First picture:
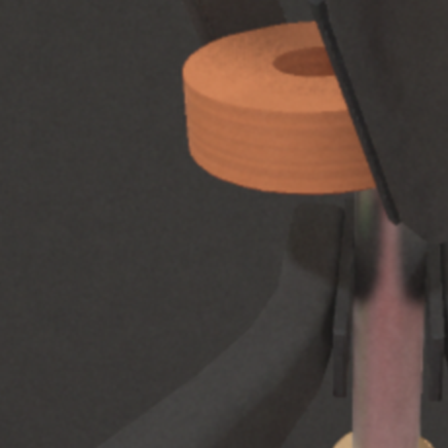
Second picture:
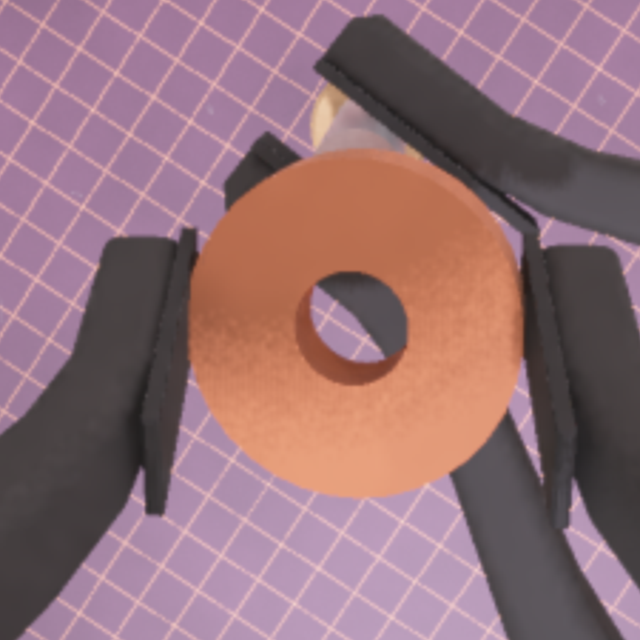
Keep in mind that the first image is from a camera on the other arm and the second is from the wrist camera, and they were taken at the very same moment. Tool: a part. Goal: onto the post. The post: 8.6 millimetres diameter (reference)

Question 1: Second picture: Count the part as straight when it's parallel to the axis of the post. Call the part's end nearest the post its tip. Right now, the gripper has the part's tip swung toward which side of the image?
Right

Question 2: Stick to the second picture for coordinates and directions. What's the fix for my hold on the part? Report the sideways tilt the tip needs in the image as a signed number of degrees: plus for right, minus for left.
-5°

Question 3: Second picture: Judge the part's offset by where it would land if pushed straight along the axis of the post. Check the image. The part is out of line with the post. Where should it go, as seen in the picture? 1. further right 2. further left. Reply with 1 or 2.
2

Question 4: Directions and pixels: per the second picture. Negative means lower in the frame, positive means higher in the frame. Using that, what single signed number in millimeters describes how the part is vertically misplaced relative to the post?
-10 mm
